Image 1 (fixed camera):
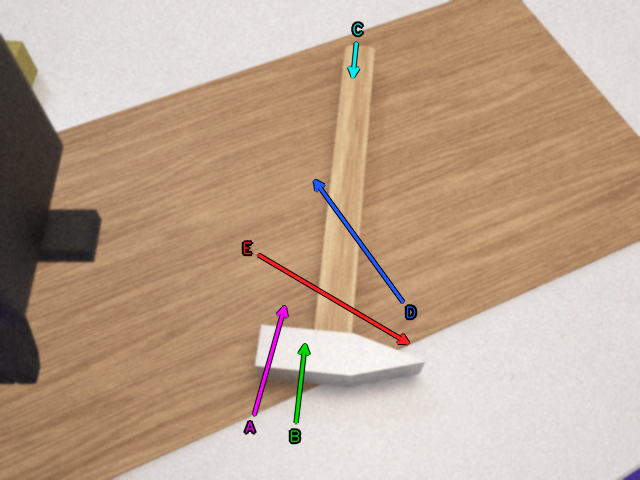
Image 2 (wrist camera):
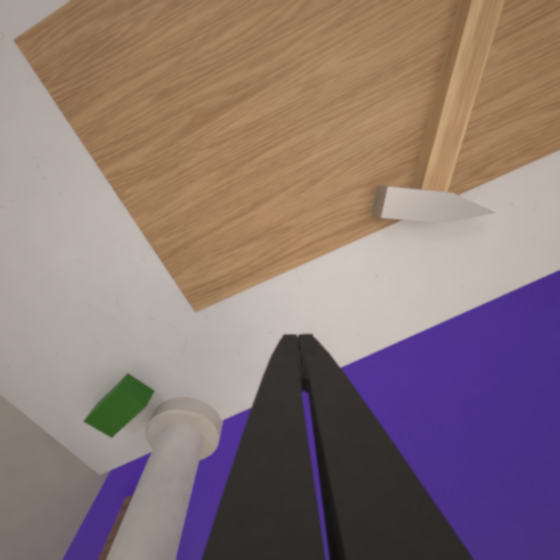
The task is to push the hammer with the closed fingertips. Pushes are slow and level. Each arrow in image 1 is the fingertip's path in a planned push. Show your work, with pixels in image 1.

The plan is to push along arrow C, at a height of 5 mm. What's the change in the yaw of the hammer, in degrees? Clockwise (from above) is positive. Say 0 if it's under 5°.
Center of mass: (328, 330)
Path: (356, 43) to (353, 76)
Looking along the push, its line passes 1 mm right of the center of mass.
That leaves almost no lever to turn it.
Answer: 0
